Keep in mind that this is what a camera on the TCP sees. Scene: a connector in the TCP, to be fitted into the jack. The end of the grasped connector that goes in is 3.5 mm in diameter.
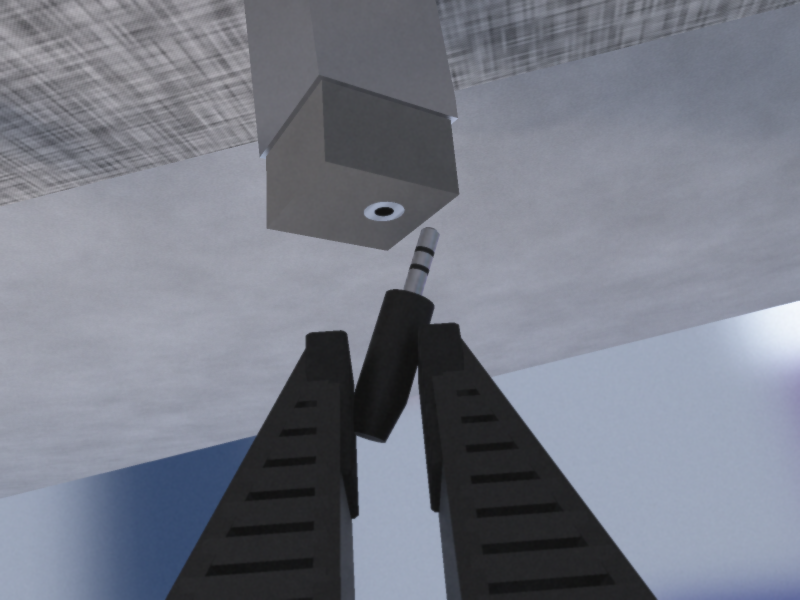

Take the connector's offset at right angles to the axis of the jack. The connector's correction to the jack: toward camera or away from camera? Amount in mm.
Away from camera, 2 mm.
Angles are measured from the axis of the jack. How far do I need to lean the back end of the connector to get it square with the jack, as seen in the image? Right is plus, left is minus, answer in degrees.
20°
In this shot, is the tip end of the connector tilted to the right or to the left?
It's tilted to the right.
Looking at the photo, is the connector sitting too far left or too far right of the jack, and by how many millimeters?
Too far right, 8 mm
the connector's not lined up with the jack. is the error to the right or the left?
to the right
